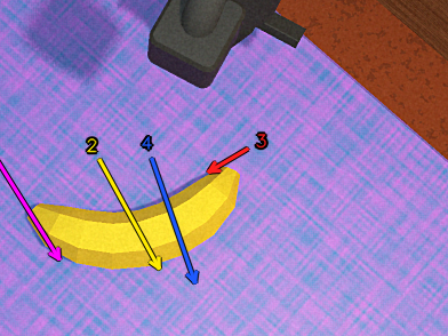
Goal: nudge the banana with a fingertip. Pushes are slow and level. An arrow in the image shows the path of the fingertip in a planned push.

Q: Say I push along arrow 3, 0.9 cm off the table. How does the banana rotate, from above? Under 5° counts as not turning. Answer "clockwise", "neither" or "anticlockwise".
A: neither
